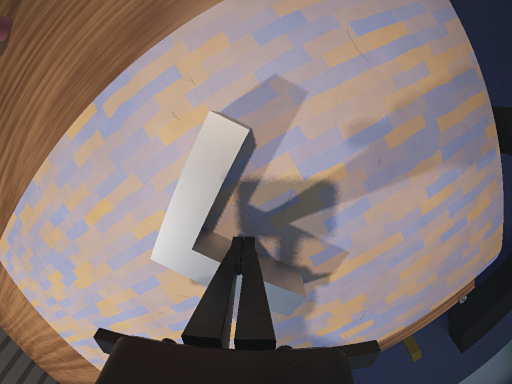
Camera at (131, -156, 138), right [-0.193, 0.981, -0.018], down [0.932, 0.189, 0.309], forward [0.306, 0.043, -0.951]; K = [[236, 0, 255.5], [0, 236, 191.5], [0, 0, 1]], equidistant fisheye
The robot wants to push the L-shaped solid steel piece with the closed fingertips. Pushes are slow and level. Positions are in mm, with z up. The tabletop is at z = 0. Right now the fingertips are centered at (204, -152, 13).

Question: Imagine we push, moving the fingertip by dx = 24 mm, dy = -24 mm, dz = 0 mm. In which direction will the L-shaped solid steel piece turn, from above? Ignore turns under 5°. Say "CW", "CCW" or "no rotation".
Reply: CW

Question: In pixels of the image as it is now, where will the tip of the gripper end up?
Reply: (202, 266)

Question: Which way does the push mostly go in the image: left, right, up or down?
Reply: left

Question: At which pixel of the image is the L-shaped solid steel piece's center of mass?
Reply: (220, 233)

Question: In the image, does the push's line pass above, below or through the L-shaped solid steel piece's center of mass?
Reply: Below it

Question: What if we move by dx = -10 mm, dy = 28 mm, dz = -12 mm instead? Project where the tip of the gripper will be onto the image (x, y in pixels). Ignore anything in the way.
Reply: (290, 227)

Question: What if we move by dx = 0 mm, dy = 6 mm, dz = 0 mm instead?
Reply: (253, 244)

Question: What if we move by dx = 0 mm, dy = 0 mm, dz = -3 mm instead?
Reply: (244, 240)
